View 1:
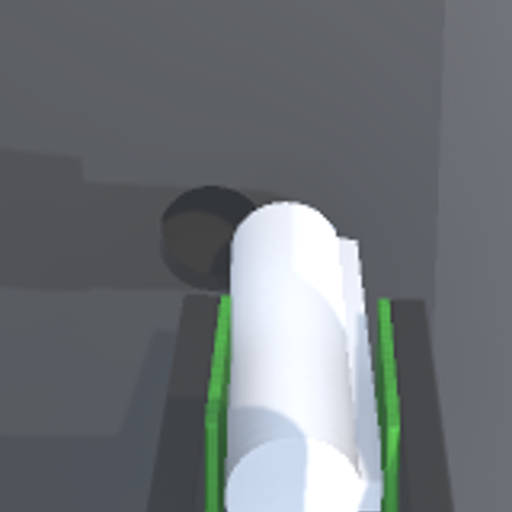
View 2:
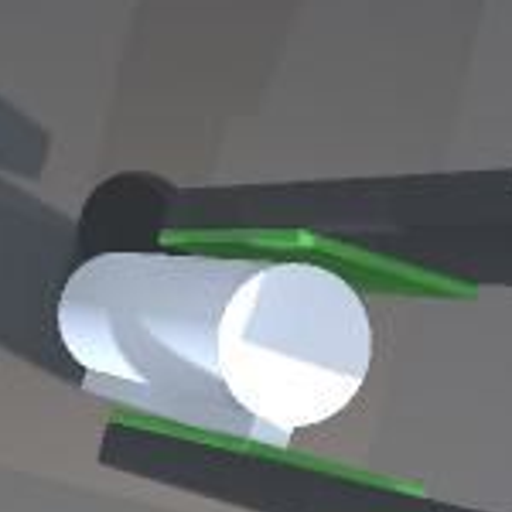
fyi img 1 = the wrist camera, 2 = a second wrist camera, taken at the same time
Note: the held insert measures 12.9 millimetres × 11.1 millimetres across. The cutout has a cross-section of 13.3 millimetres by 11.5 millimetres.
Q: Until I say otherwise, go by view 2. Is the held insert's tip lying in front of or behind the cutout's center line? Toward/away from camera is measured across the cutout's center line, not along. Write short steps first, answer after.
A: View 2: tip at (119, 314), cutout at (137, 233)
View 1: tip at (285, 251), cutout at (212, 238)
Let g be the gap along the axis, d the offset away from view 2's camera, and s the offset downward in view 2
s ≈ 7.3 mm
In view 2 it looks -1.5 mm out along the axis: 0.38 g + 0.92 d - 0.05 s = -1.5
In view 1 it looks 0.1 mm out along the axis: 0.32 g - 0.88 d - 0.34 s = 0.1
Solving: g = 2.2 mm, d = -2.1 mm
Final answer: in front
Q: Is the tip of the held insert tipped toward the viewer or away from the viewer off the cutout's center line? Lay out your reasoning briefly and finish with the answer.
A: If it were straight, the held insert would be seen about 22° from end-on
It's seen about 15° from end-on
Its rear end leans 22 - 15 = 7° toward the viewer, so its tip points away from the viewer
Final answer: away
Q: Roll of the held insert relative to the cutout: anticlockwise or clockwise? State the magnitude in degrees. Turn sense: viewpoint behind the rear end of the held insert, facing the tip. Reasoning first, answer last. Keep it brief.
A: Across its tip, its midline runs from (99, 383) to (138, 245)
Matched to the cutout, that would run from (99, 383) to (138, 245)
So it's rolled about 0°
Final answer: 0°
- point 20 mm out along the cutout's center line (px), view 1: (201, 305)
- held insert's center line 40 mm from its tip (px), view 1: (292, 456)
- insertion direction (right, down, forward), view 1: [0.02, -0.26, 0.97]
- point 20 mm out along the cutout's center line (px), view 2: (229, 236)
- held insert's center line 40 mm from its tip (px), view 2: (265, 339)
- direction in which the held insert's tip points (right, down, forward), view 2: [-0.30, -0.01, 0.95]
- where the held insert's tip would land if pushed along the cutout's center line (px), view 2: (110, 313)
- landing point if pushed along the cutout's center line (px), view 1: (285, 244)
